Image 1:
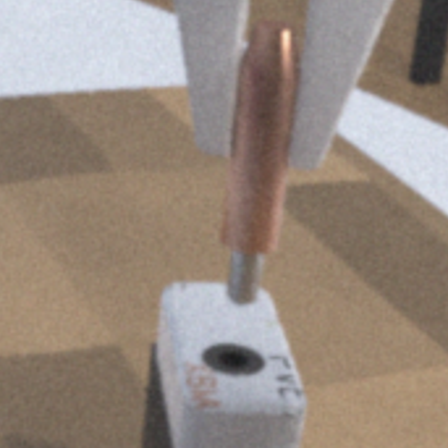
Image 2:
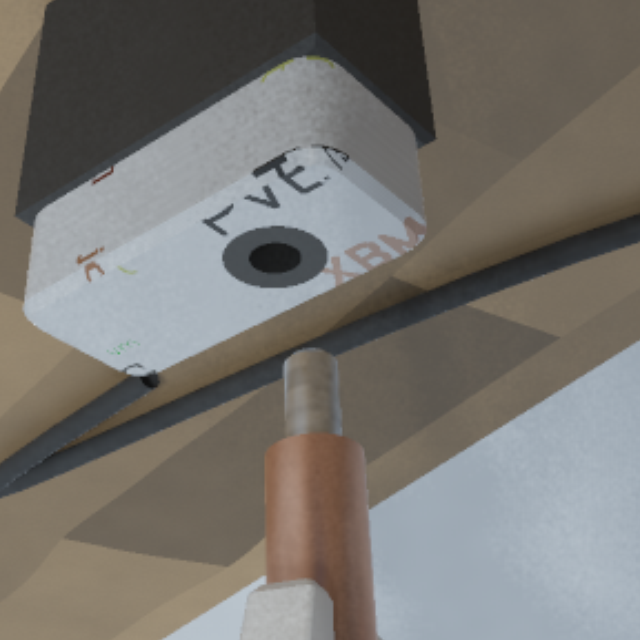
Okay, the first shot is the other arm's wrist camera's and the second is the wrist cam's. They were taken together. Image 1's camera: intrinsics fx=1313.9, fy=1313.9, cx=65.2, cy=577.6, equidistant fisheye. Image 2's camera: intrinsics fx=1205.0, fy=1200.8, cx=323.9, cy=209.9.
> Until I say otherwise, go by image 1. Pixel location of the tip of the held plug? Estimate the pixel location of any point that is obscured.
(241, 300)

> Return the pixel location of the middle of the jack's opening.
(233, 359)

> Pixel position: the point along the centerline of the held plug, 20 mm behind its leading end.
(255, 192)

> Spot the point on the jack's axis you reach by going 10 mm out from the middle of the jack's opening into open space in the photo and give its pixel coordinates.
(240, 310)

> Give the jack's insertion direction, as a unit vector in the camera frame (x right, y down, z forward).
[-0.05, 0.77, 0.64]

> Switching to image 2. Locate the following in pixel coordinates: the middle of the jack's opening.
(275, 258)

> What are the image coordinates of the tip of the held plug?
(310, 358)

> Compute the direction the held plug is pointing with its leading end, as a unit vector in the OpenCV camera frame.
[-0.04, -0.79, 0.62]

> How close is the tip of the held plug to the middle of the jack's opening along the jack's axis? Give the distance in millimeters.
13.9 mm

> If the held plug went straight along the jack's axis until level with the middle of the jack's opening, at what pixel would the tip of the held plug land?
(305, 248)

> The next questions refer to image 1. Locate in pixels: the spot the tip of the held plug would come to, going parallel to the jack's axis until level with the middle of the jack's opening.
(231, 369)

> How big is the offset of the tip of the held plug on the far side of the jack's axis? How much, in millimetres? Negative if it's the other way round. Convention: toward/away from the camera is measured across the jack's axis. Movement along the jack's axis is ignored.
-3.7

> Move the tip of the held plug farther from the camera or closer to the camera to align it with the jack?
farther

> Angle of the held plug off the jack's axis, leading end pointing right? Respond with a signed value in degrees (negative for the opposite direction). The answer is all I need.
0

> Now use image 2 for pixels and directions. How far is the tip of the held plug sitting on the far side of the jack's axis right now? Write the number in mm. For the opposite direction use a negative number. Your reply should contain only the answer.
-1.6
